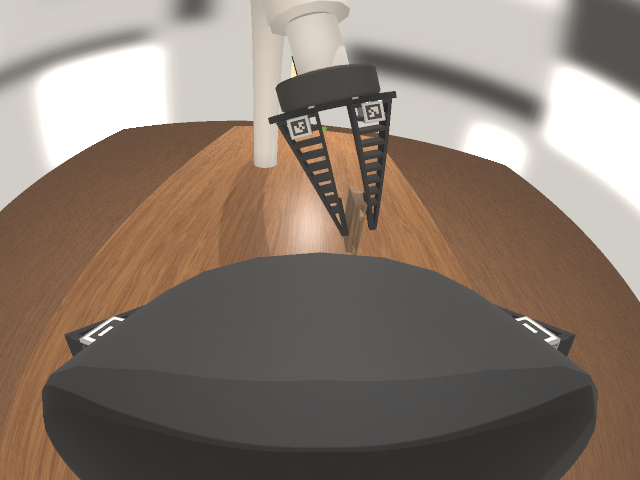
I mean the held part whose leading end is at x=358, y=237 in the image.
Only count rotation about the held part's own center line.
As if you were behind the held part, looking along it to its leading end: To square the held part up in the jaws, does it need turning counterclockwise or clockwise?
Clockwise
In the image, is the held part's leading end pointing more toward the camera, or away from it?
Toward
